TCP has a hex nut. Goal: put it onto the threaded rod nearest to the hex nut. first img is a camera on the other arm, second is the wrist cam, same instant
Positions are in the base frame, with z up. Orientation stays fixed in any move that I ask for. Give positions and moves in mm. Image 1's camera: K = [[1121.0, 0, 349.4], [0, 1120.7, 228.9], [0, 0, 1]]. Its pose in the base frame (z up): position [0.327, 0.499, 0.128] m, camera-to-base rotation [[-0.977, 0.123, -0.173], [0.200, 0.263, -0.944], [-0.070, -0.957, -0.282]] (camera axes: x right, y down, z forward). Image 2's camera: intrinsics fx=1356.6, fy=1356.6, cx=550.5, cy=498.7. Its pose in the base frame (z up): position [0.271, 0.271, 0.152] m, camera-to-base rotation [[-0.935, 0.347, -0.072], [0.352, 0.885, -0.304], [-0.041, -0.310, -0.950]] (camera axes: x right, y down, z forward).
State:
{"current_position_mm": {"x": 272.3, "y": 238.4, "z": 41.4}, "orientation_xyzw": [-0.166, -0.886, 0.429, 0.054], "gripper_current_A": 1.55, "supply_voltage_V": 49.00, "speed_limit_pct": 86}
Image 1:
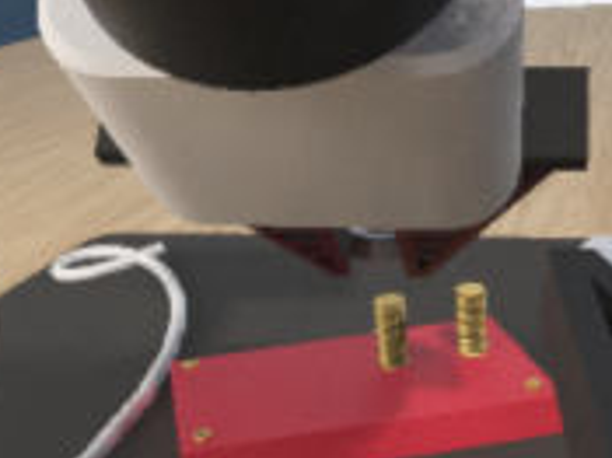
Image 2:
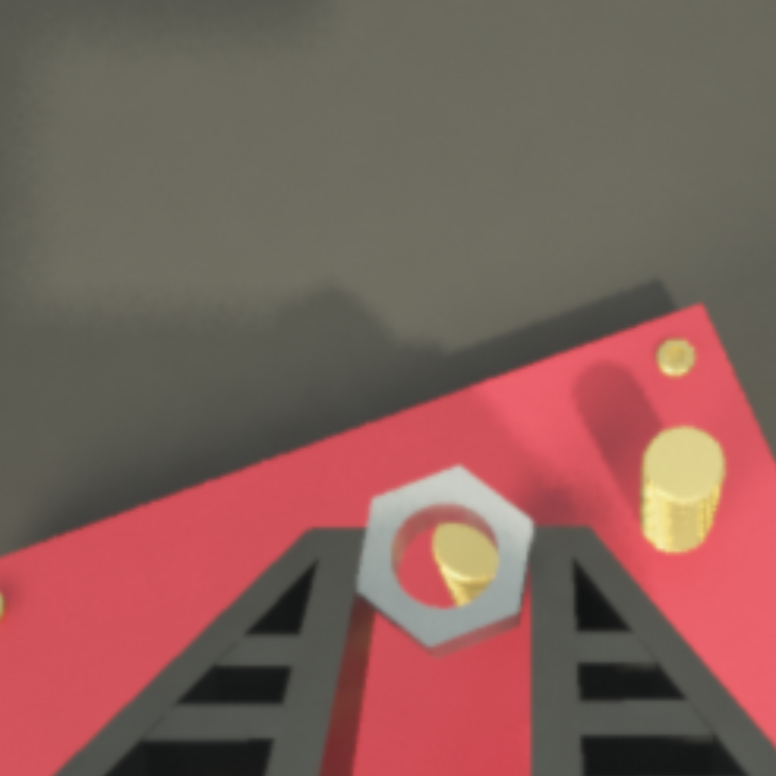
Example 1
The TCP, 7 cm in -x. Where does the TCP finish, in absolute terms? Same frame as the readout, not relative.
{"x": 202.3, "y": 238.4, "z": 41.4}
